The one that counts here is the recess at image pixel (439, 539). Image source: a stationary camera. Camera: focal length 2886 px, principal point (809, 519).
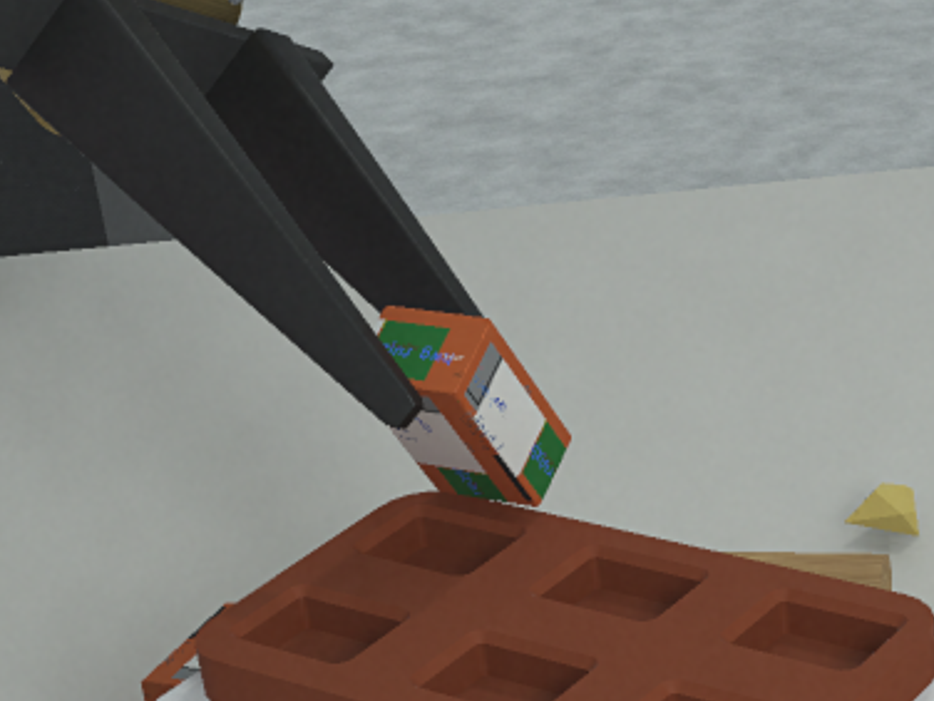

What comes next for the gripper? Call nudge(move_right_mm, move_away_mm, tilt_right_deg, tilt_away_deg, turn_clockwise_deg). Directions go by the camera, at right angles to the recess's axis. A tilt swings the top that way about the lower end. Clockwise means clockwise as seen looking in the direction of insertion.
nudge(-16.3, -18.2, 19, 25, 4)
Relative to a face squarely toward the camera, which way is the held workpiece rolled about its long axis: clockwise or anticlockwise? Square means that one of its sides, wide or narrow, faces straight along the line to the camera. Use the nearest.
Anticlockwise
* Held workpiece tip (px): (504, 463)
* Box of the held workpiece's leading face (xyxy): [435, 420, 574, 508]
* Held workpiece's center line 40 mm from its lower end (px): (425, 357)
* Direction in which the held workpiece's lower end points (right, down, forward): [0.33, 0.54, 0.78]
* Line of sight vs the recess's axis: 63 degrees
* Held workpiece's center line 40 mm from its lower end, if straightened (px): (479, 294)
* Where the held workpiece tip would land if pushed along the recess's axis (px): (508, 490)
